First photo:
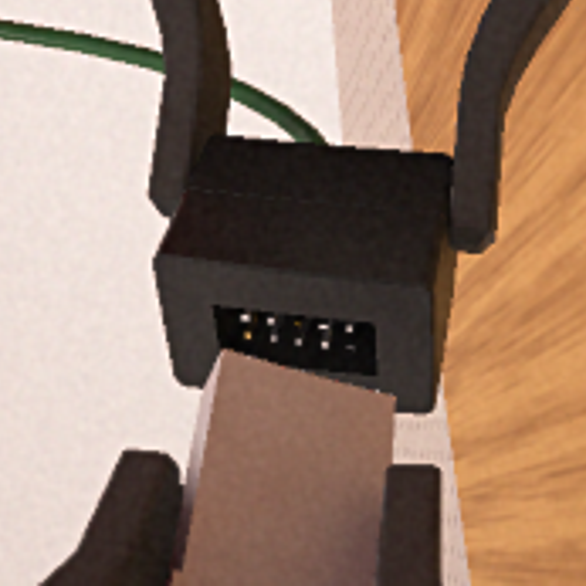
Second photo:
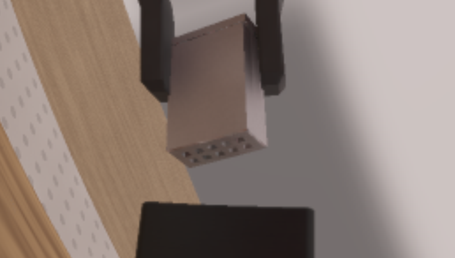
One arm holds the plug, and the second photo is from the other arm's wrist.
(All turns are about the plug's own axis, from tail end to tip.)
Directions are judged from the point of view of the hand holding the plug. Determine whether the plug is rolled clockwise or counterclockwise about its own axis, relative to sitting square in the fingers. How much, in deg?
22 degrees clockwise

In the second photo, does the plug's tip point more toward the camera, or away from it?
toward

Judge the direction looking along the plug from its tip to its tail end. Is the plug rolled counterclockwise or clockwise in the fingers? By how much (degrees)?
22 degrees counterclockwise
